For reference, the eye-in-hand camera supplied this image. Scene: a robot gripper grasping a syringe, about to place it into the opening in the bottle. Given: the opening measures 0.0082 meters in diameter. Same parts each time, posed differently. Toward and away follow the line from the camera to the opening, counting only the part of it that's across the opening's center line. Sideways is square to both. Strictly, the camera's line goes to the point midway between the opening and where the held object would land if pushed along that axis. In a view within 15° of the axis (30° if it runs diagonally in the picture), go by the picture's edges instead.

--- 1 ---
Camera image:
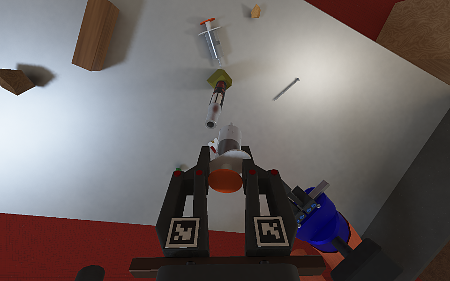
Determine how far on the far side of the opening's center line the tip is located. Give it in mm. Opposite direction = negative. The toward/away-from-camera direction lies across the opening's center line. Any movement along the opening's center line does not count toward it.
-10.6

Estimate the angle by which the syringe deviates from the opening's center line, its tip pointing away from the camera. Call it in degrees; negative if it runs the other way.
-1

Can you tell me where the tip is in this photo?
(231, 124)

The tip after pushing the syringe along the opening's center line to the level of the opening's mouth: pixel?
(231, 120)

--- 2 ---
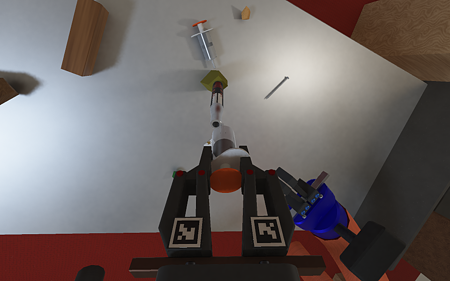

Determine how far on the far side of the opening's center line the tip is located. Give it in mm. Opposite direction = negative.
-7.0

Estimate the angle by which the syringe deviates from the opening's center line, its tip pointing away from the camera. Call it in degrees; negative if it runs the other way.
0

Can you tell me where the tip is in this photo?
(222, 124)

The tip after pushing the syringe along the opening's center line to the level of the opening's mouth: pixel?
(222, 119)

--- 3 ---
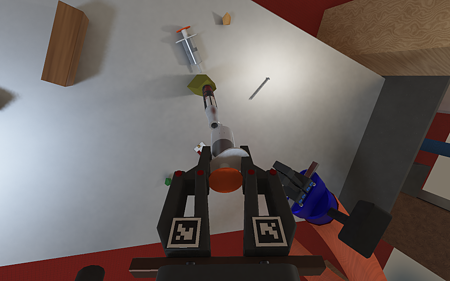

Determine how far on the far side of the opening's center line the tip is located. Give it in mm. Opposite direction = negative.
-9.8

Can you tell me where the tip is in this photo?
(221, 125)

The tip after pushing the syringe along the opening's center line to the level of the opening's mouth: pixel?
(219, 117)

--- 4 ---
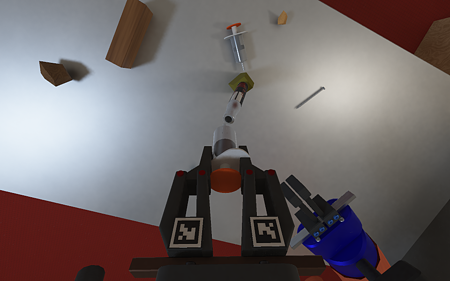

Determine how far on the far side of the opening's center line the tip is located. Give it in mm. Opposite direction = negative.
3.3

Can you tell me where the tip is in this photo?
(224, 124)

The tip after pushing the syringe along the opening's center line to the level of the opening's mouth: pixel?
(226, 121)

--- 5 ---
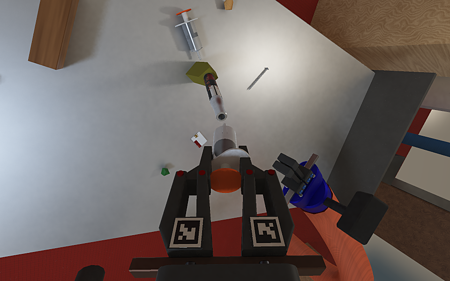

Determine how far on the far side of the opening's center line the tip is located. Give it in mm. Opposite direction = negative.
-1.9

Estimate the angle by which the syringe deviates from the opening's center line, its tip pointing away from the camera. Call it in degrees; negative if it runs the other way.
6

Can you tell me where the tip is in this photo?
(224, 124)

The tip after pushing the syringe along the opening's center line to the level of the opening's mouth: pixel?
(221, 115)

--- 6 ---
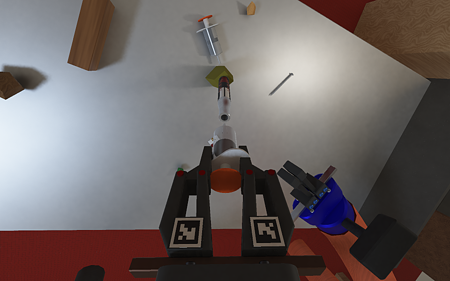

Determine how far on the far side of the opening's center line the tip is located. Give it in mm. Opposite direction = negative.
0.0

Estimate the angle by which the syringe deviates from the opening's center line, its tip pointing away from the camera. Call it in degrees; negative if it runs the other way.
0

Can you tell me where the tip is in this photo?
(224, 124)

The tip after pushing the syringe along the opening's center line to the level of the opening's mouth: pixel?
(224, 117)

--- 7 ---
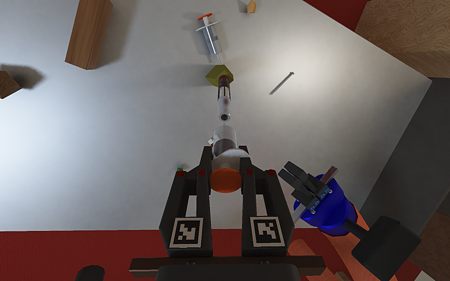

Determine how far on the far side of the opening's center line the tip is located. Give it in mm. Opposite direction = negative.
1.8

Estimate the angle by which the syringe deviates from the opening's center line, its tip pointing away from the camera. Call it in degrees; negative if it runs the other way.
0

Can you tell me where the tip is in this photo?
(224, 124)

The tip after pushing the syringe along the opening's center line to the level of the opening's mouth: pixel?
(224, 118)

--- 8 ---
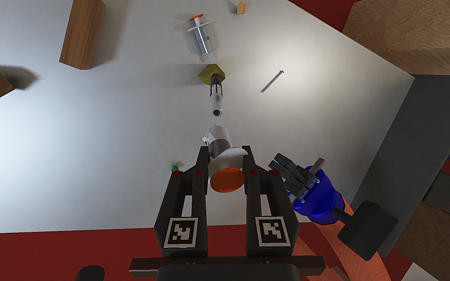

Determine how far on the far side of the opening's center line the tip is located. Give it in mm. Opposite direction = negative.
0.8

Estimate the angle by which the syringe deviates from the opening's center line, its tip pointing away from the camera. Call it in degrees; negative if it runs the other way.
0

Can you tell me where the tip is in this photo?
(214, 125)

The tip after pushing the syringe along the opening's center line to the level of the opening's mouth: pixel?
(214, 113)
